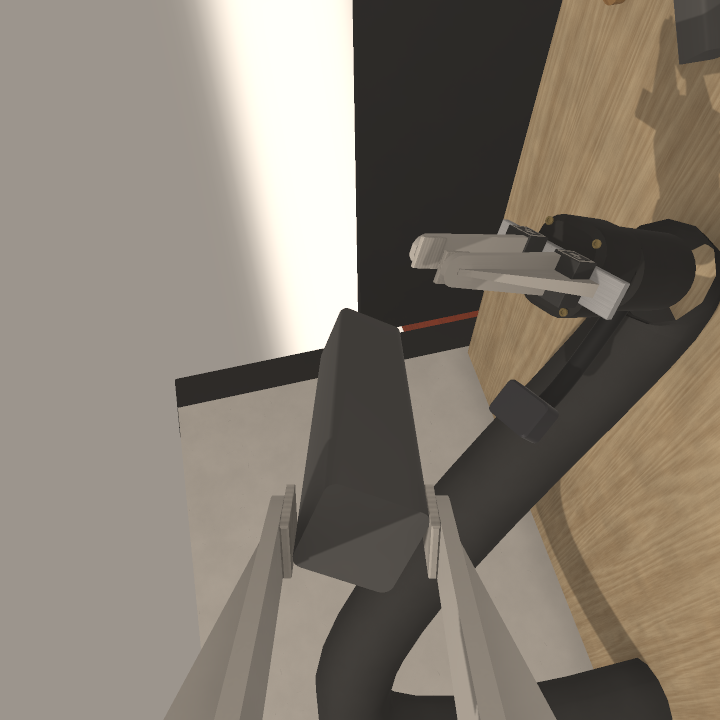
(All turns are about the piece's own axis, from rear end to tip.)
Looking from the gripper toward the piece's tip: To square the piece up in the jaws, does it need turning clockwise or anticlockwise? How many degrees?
anticlockwise, 23°
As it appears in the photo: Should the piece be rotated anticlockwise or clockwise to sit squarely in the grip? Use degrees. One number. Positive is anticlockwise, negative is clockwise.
23
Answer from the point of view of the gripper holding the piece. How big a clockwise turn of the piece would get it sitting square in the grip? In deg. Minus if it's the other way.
-23
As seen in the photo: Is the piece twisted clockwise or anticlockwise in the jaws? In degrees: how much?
clockwise, 23°
